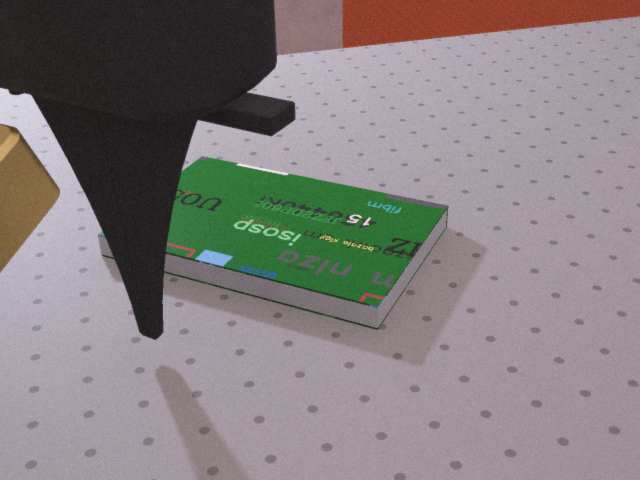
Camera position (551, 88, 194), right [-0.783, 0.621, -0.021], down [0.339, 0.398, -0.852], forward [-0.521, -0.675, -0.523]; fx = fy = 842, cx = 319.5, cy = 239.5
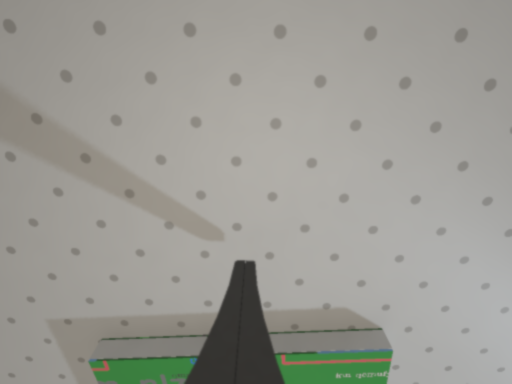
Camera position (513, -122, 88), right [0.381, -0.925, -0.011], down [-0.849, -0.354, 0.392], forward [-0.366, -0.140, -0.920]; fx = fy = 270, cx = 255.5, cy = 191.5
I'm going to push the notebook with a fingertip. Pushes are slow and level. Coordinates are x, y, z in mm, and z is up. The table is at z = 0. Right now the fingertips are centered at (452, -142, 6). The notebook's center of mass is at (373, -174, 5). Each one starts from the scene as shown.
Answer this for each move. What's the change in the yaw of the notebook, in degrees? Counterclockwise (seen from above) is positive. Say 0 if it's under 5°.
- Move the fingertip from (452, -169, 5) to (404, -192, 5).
-13
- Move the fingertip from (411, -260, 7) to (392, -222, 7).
0
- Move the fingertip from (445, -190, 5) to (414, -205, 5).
-11
